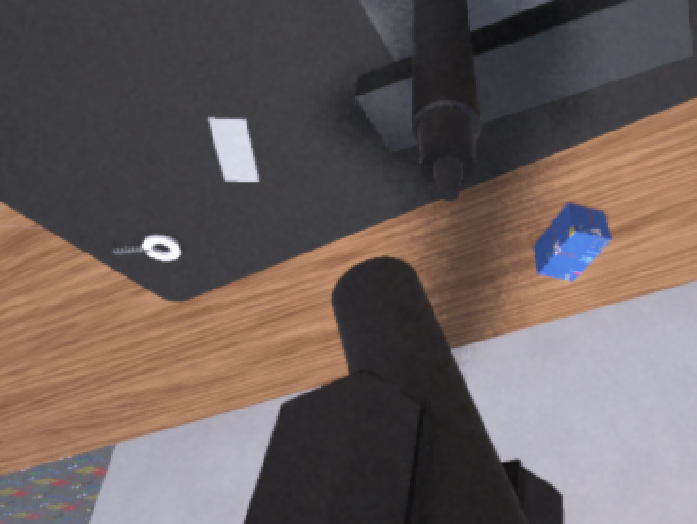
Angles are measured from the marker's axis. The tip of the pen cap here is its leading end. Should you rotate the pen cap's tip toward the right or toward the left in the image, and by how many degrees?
Toward the right, 16.0°
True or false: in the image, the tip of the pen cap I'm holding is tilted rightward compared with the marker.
False
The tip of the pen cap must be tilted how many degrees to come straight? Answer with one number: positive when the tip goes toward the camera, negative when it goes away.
+15.2°
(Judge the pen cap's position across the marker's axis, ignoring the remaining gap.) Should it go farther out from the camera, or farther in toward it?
Farther in toward the camera, 12.7 mm.
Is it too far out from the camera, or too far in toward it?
Too far out from the camera, 12.7 mm.
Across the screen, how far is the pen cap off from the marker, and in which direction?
12.9 mm to the left
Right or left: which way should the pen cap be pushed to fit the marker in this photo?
It should be pushed to the right.
